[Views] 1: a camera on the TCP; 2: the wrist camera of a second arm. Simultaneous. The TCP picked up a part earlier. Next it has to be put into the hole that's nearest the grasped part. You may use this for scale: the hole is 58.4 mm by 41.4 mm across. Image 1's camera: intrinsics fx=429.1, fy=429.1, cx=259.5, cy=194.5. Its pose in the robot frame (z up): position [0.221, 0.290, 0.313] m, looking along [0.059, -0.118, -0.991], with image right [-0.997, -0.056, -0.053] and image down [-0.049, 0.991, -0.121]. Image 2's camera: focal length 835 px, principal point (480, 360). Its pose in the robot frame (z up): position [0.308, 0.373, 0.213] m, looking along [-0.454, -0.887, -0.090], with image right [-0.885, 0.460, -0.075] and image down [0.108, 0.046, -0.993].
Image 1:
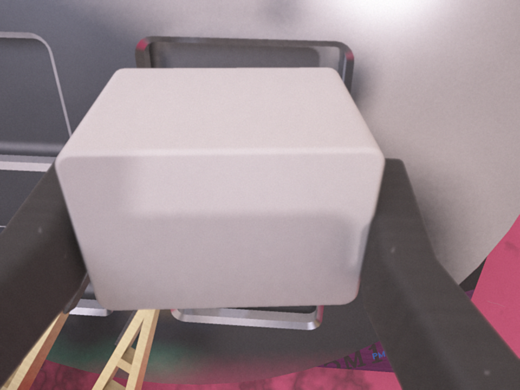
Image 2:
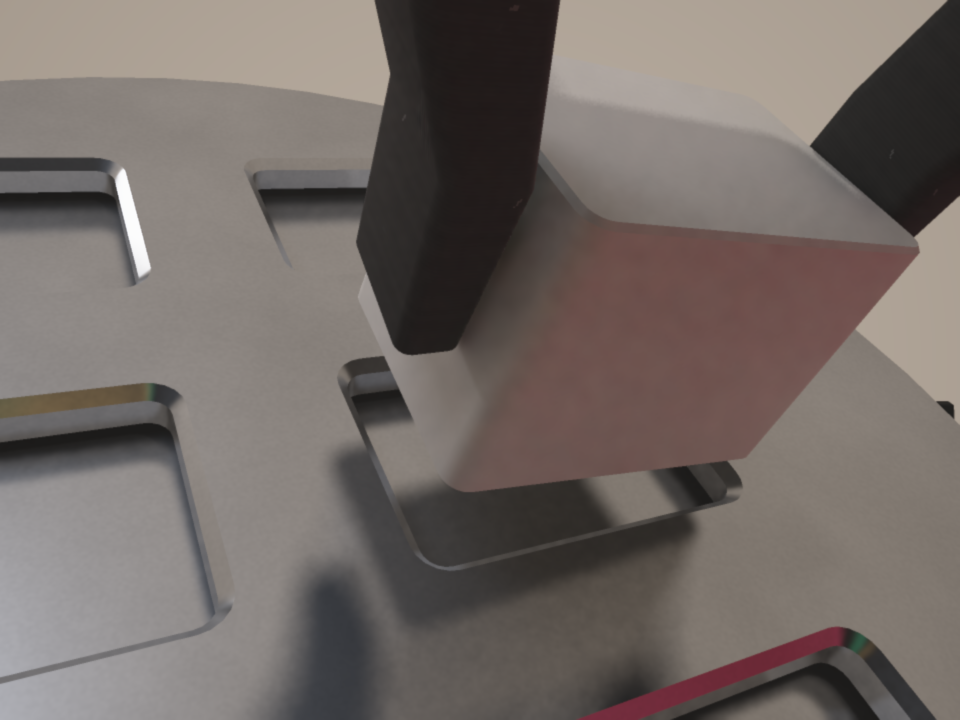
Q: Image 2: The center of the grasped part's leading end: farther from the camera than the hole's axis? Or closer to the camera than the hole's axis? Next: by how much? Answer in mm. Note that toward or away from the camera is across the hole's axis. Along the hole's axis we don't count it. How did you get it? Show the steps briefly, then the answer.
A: Image 2: leading end at (557, 376), hole at (542, 429)
Image 1: leading end at (229, 139), hole at (243, 116)
Let g be the gap along the axis, d the offset away from image 2's camera, and s the offset to the right in image 2
s ≈ -0.8 mm
In image 2 it looks 8.6 mm out along the axis: 0.75 g + 0.67 d = 8.6
In image 1 it looks 7.2 mm out along the axis: 0.38 g - 0.83 d + 0.42 s = 7.2
Solving: g = 13.9 mm, d = -2.7 mm
Final answer: 2.7 mm closer

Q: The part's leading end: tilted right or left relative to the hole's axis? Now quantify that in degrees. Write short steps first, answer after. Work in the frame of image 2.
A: Leading end at (557, 376)
30 mm back along its center line: (646, 223)
If it were straight, that would be at (620, 216)
The difference has a component of 27.3 px right
At about 7.33 px/mm, that's 27.3 / 7.33 = 3.7 mm
Its rear end leans asin(3.7 / 30) = 7° that way, so its leading end points left
Final answer: 7° left
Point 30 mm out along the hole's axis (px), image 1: (230, 161)
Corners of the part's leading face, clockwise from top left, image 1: (114, 70), (337, 69), (323, 195), (138, 198)
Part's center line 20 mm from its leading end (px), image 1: (228, 178)
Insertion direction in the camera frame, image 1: [0.08, -0.53, 0.85]
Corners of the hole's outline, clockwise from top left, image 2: (343, 368), (617, 336), (740, 489), (432, 563)
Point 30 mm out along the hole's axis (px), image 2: (597, 290)
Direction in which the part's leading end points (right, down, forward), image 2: [-0.35, 0.71, 0.60]
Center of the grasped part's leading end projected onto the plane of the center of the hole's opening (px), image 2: (533, 437)
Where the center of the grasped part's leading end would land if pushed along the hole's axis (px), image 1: (235, 120)

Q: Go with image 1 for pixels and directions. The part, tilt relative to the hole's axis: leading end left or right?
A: Left

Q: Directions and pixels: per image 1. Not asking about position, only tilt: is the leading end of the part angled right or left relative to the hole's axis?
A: Left

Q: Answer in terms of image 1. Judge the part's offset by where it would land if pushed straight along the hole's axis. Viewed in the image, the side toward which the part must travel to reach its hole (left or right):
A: Right
